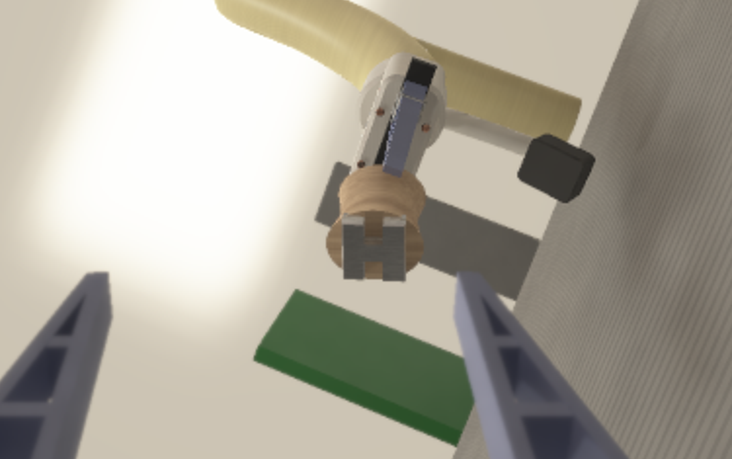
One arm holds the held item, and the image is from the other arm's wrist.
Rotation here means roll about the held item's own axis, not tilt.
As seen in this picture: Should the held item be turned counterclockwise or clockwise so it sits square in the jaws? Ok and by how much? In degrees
Clockwise, 19°

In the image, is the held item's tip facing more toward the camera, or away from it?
Toward

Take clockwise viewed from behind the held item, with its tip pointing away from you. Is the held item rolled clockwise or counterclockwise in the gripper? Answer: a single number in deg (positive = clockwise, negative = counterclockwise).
+19
